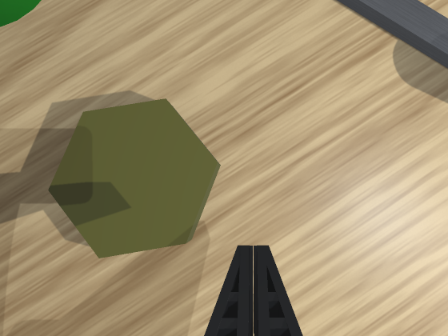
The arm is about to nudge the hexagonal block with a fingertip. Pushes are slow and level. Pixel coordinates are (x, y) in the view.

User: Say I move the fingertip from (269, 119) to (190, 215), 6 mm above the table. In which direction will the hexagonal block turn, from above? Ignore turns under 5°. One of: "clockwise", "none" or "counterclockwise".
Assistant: clockwise
